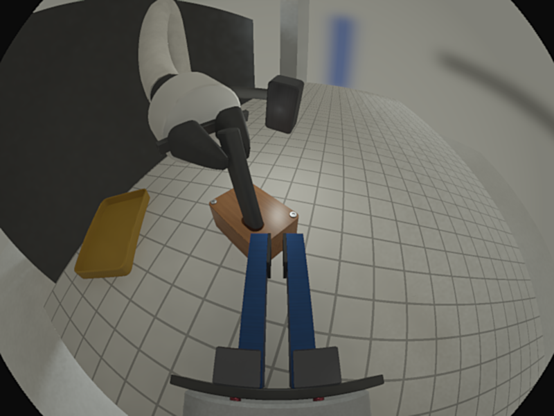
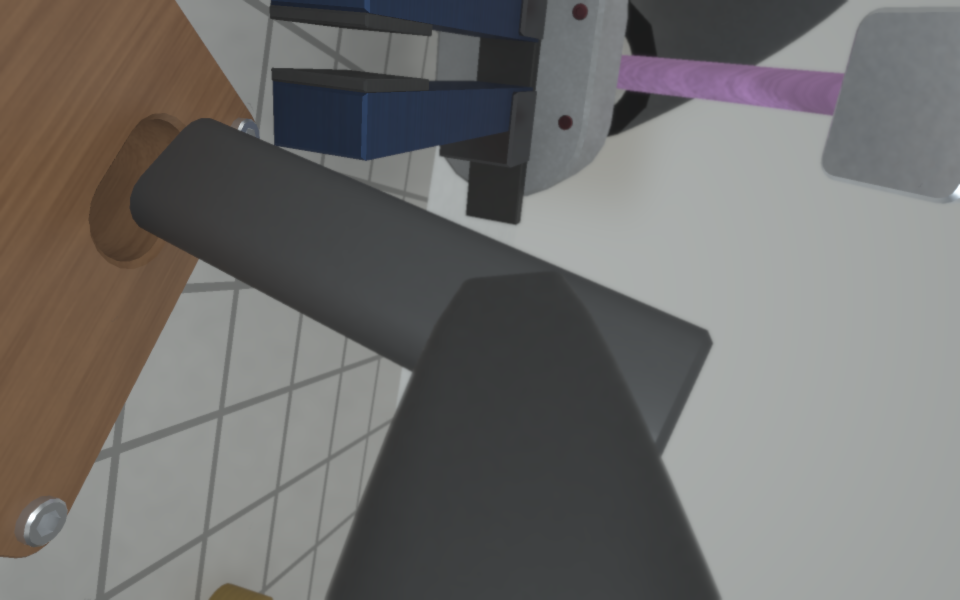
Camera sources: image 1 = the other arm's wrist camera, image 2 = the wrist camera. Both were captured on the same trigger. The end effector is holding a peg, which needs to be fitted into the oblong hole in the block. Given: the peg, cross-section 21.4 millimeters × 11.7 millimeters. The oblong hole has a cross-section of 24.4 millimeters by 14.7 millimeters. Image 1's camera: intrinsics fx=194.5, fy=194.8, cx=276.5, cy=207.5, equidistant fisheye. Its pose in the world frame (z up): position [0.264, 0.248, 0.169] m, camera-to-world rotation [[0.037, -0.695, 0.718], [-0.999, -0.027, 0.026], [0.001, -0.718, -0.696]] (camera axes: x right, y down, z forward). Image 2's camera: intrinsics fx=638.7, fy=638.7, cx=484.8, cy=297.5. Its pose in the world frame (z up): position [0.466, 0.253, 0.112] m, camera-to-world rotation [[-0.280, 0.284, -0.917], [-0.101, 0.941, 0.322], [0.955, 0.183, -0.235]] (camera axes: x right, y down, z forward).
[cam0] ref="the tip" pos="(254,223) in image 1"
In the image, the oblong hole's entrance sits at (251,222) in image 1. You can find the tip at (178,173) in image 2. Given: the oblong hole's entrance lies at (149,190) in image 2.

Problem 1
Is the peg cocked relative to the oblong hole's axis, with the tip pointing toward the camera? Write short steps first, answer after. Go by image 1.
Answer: If it were straight, the peg would be seen about 42° from end-on
It's seen about 54° from end-on
Its rear end leans 54 - 42 = 12° away from the camera, so its tip points toward the camera
Answer: Yes

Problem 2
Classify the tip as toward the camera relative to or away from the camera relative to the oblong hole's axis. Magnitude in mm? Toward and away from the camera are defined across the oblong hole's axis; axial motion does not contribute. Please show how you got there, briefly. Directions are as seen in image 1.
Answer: Image 1: tip at (254,223), oblong hole at (251,222)
Image 2: tip at (178,173), oblong hole at (149,190)
Let g be the gap along the axis, d the offset away from image 1's camera, and s the offset to the right in image 1
s ≈ 1.9 mm
In image 1 it looks -1.4 mm out along the axis: 0.67 g + 0.74 d - 0.01 s = -1.4
In image 2 it looks 3.8 mm out along the axis: 0.74 g - 0.6 d - 0.31 s = 3.8
Solving: g = 2.5 mm, d = -4.2 mm
Answer: Toward, 4.2 mm

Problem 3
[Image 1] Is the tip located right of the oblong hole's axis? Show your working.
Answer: Tip at (254,223), oblong hole at (251,222)
Gap along the axis ≈ 2.5 mm
Pushed straight in, it lands at (254,225)
Its miss has a component of 2.1 px right
Scale that way ≈ 1.08 px/mm
Offset = 2.1 / 1.08 = 1.9 mm
Answer: Yes

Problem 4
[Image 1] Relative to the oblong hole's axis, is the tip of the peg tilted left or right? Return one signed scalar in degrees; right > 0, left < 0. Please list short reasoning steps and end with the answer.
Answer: Tip at (254,223)
50 mm back along its center line: (239,173)
If it were straight, that would be at (248,177)
The difference has a component of 9.3 px left
At about 1.32 px/mm, that's 9.3 / 1.32 = 7.0 mm
Its rear end leans asin(7.0 / 50) = 8° that way, so its tip points right
Answer: 8

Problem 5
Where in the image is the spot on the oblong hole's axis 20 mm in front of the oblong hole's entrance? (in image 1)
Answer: (249,206)

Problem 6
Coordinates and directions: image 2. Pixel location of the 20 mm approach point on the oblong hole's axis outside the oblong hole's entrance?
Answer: (258,209)

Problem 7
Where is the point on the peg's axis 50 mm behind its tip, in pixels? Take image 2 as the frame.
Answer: (434,295)

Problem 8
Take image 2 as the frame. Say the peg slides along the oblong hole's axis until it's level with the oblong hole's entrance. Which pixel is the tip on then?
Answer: (165,170)
